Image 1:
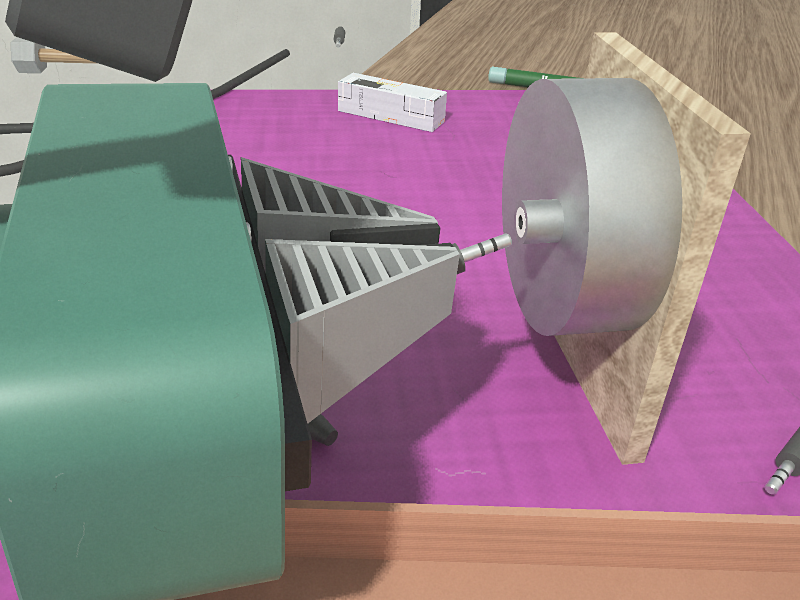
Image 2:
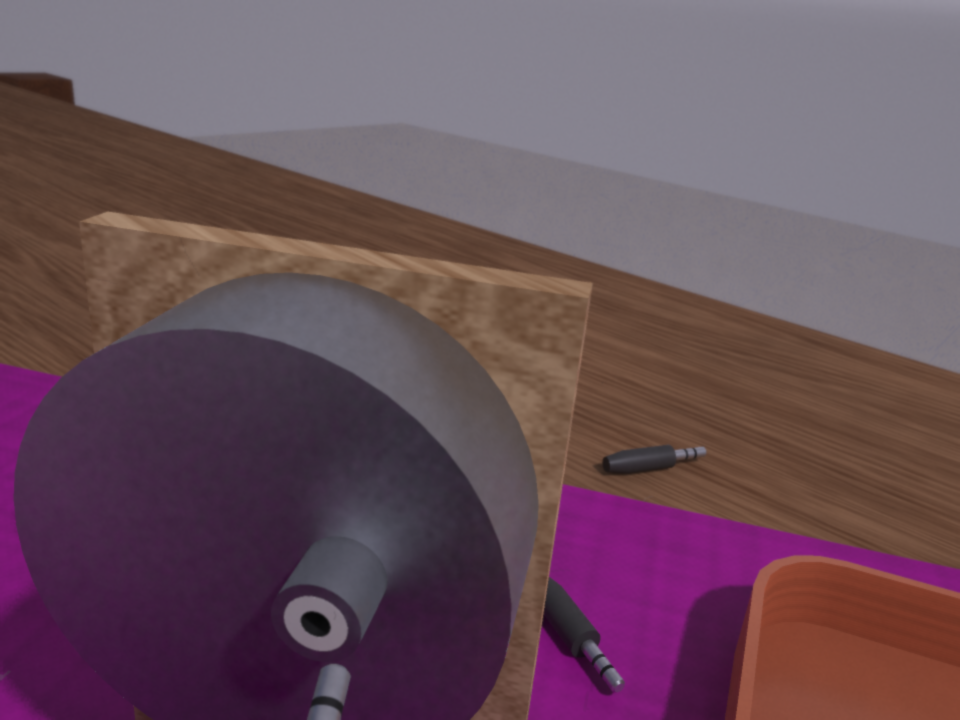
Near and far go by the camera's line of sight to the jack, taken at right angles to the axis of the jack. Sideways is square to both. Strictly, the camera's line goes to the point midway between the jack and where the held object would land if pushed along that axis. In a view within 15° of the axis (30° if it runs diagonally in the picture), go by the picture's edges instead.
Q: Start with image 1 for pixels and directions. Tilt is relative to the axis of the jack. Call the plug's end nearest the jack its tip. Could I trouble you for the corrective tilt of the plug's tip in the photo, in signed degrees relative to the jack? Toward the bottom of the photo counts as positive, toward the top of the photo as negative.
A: +17°
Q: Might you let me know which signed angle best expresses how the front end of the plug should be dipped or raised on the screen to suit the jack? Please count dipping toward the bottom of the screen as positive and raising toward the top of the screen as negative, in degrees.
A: +17°
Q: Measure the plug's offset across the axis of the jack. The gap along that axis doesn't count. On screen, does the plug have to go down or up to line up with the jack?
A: Up
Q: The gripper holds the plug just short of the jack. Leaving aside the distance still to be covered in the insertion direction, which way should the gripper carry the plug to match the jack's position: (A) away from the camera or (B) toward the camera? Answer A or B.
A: A
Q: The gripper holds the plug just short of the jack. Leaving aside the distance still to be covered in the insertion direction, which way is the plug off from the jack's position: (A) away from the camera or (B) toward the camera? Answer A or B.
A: B
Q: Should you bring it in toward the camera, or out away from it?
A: Out away from it
